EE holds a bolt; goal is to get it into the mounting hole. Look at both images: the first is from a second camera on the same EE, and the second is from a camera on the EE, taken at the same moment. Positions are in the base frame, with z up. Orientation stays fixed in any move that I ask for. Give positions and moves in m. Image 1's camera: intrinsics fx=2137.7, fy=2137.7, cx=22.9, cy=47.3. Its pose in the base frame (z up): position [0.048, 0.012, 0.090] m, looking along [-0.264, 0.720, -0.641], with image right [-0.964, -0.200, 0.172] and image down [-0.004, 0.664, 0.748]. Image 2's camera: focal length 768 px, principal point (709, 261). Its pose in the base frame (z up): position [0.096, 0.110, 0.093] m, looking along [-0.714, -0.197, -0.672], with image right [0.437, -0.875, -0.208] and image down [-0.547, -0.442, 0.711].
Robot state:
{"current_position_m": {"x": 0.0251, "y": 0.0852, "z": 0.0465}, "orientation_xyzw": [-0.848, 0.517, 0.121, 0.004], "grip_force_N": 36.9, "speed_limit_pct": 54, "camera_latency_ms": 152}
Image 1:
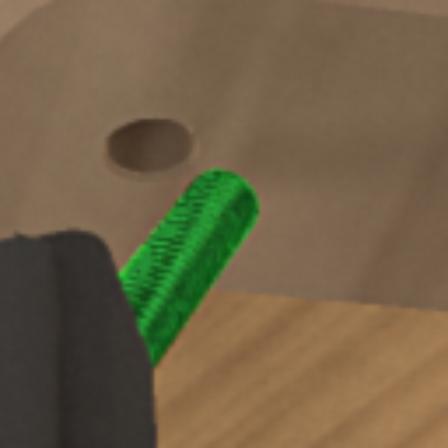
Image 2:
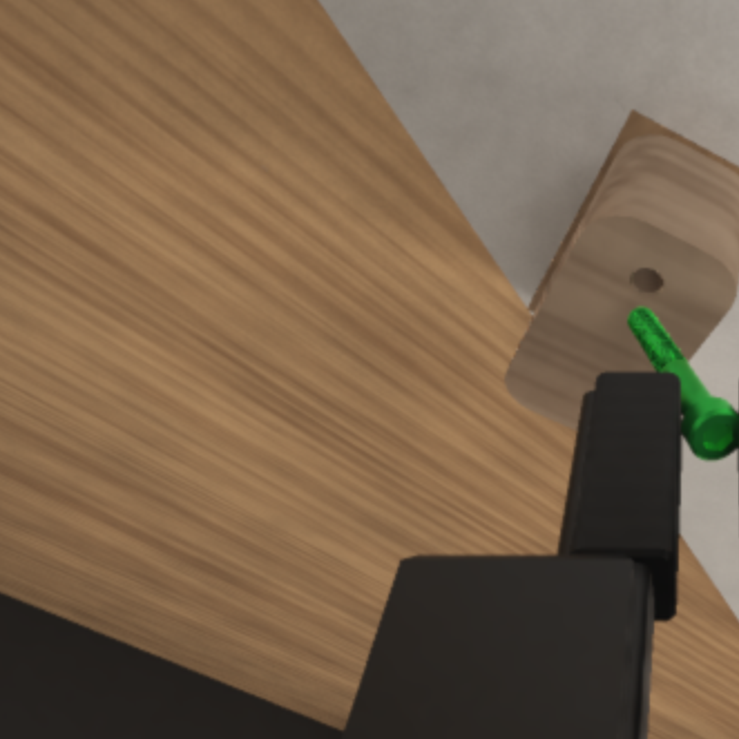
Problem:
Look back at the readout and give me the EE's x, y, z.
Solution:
{"x": 0.0251, "y": 0.0852, "z": 0.0465}

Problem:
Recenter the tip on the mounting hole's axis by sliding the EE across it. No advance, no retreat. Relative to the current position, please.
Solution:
{"x": 0.0032, "y": 0.0014, "z": -0.0005}

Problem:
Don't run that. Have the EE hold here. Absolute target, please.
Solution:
{"x": 0.0251, "y": 0.0852, "z": 0.0465}
